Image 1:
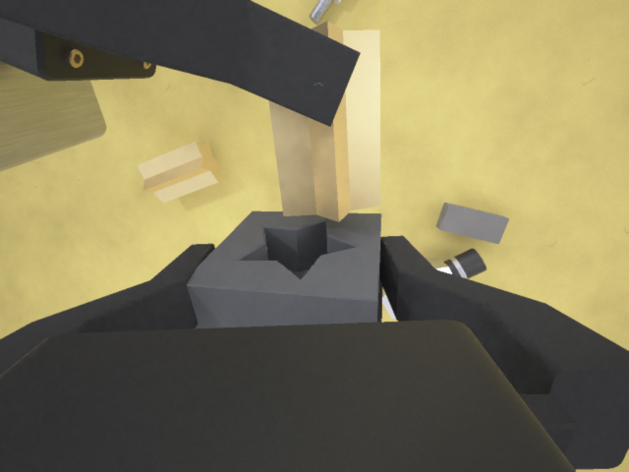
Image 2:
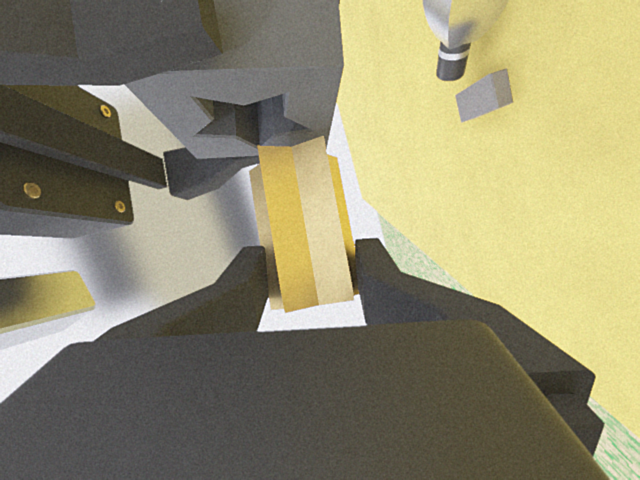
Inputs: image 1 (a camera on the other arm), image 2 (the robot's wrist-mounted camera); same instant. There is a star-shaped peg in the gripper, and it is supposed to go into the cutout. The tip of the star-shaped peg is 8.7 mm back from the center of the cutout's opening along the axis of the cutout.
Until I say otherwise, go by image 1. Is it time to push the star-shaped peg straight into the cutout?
No. Tilt the star-shaped peg's rear end 6° to the near side, pivoting on its tip. Shift the star-shaped peg 13.1 mm left and 10.3 mm to the near side. Then push it straight in.
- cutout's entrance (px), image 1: (297, 242)
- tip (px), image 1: (330, 206)
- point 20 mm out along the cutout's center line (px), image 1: (291, 189)
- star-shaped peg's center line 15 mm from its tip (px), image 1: (327, 165)
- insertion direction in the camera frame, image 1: [0.07, 0.88, 0.46]
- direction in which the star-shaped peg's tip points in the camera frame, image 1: [0.08, 0.93, 0.37]
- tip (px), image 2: (292, 158)
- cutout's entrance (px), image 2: (251, 124)
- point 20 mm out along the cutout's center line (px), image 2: (254, 182)
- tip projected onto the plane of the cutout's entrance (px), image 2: (291, 135)
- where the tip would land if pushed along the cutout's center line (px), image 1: (331, 227)

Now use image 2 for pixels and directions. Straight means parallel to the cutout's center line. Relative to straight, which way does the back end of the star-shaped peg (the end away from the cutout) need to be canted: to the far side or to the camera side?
Far side

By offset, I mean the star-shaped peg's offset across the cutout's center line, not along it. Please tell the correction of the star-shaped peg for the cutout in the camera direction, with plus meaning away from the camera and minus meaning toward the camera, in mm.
-9.2 mm
